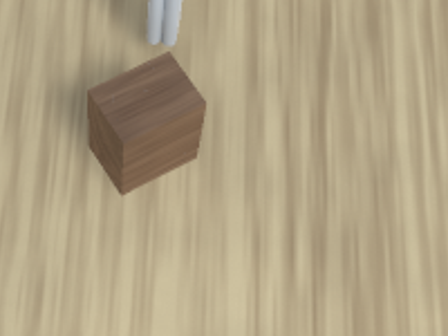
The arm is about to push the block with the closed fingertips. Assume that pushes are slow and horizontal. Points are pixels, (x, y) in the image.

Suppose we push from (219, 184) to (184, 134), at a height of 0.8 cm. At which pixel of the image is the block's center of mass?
(144, 125)

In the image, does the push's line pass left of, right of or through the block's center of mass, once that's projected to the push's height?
Right of it

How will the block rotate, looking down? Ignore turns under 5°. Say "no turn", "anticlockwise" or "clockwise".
anticlockwise
